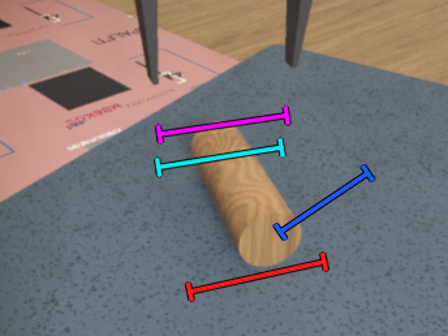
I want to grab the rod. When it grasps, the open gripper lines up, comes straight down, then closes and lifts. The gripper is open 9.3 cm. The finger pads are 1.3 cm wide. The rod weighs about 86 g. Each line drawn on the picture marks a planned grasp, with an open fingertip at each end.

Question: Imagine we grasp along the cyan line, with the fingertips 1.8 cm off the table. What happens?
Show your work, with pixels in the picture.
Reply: Open fingertips: (158, 167) and (281, 147)
Way in: clear.
The fingers overlap it by 2.1 cm from their tips.
Width at the pads: 3.9 cm
Once gripped, the pads press on it head-on.
Weight: about 86 g
Center of mass: (240, 188), 4.5 cm horizontally from the middle of where it's gripped
The pads can hold that.
Answer: It's held firmly, and lifts cleanly.
